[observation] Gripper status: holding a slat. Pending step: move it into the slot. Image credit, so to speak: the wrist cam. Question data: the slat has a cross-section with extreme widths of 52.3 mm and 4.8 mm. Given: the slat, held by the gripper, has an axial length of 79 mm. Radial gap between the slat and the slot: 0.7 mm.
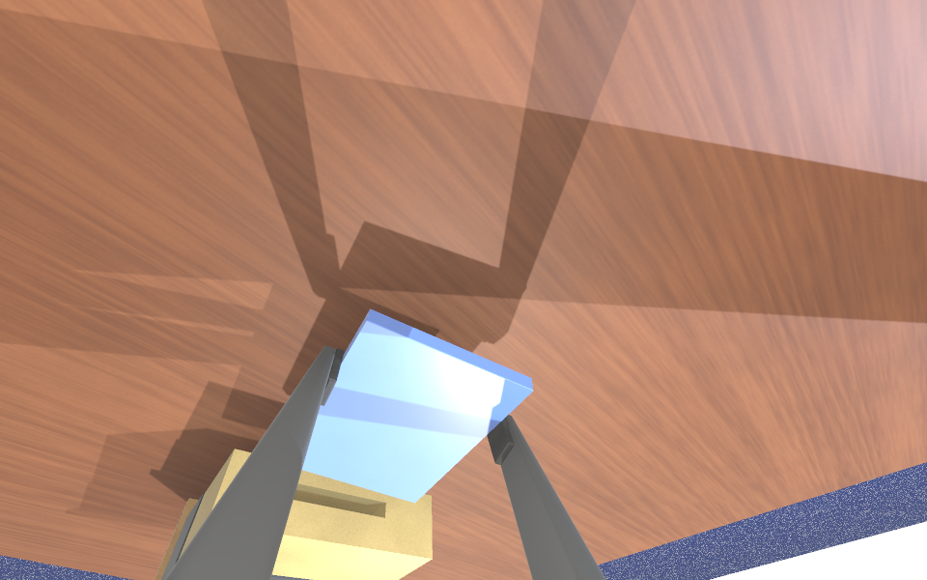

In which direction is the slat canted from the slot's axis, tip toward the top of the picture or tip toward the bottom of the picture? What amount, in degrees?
4° down

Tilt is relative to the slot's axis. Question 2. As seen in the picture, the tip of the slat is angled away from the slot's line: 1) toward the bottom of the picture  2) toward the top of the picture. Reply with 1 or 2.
1

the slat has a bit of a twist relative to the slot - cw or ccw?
cw

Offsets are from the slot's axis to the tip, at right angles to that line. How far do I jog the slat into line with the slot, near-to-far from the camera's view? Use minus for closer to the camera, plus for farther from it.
-0.9 mm

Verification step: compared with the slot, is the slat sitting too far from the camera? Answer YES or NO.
YES

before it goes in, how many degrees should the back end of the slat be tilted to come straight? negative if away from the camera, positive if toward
-3°

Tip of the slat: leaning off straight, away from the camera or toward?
Away
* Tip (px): (353,478)
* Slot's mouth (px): (325,497)
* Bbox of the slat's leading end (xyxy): [282, 451, 416, 503]
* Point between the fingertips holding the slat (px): (418,391)
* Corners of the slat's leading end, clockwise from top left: (287,451), (416,491), (414,503), (282,464)
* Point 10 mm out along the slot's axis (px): (336,487)
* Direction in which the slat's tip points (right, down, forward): [-0.50, 0.69, 0.52]
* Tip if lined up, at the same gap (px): (348,476)
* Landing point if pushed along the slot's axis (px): (330,499)
